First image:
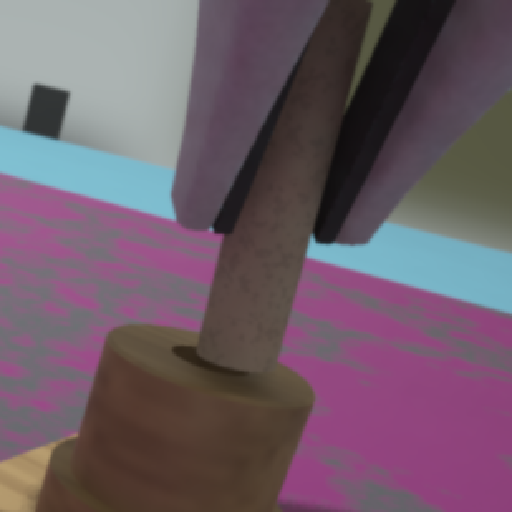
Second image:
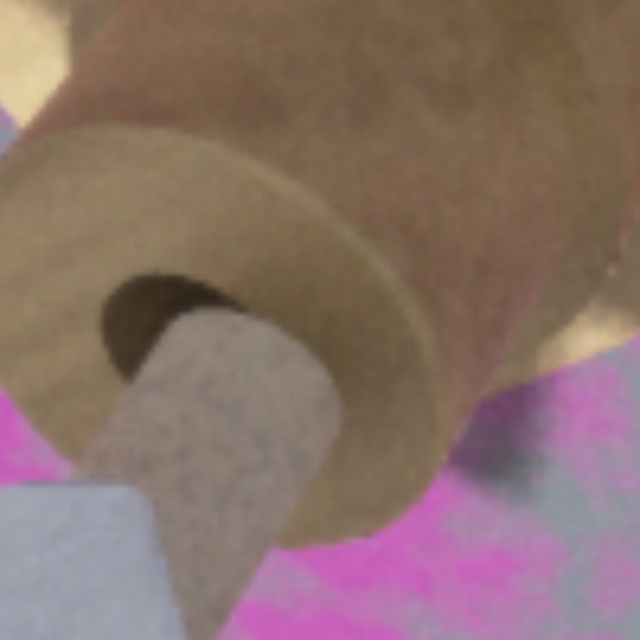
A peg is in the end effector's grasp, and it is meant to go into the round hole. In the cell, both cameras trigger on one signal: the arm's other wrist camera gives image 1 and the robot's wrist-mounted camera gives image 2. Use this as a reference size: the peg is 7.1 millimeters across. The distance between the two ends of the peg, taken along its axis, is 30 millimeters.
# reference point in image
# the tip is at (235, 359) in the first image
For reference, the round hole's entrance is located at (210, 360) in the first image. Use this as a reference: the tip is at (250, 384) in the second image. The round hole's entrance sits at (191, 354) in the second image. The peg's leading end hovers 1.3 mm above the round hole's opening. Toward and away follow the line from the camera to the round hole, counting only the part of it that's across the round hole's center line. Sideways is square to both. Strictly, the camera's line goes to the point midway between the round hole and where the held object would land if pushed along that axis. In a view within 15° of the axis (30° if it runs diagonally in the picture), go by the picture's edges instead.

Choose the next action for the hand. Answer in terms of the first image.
Tilt the peg's tail end 4 deg right, pivoting on its tip. Move the peg 0.21 cm left and 0.22 cm away from the camera. Then guide it straight in.

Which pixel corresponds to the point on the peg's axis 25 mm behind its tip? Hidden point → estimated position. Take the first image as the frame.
(308, 68)

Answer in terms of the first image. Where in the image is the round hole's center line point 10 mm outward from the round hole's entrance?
(244, 256)

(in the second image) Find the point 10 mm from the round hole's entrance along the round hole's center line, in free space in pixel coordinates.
(68, 538)

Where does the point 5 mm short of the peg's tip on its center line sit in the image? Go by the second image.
(189, 482)

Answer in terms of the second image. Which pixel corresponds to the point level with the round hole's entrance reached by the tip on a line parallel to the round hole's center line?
(266, 360)

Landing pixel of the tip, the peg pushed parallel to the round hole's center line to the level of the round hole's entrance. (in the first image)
(230, 372)
